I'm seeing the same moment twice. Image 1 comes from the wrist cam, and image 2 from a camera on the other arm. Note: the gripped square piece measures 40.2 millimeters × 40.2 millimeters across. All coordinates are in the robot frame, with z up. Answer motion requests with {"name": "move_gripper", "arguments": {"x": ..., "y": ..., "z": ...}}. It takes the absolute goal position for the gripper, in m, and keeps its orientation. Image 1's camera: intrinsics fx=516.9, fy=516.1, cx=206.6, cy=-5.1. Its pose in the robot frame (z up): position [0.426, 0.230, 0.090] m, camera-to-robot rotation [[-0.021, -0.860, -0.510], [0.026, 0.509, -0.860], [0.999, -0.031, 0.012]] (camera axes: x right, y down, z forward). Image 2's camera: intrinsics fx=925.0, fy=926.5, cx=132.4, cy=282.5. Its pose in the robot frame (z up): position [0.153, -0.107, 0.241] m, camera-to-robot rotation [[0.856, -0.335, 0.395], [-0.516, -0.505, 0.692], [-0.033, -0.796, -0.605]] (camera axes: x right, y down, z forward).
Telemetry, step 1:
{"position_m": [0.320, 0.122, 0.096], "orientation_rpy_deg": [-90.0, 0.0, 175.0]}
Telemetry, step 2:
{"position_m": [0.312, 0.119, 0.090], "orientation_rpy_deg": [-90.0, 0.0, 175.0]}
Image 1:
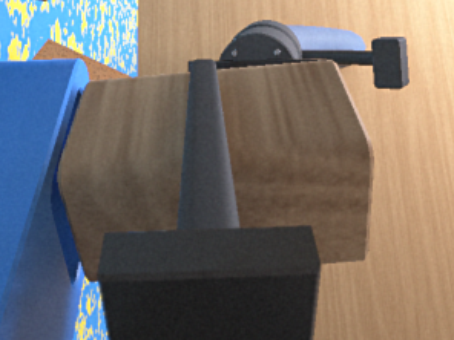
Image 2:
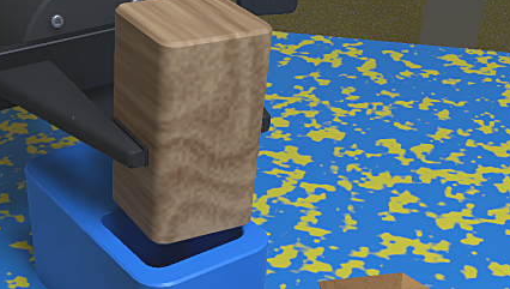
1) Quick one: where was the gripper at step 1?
[0.320, 0.122, 0.096]
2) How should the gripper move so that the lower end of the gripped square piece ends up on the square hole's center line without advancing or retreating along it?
{"name": "move_gripper", "arguments": {"x": 0.307, "y": 0.117, "z": 0.090}}
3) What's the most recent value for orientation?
[-90.0, 0.0, 175.0]
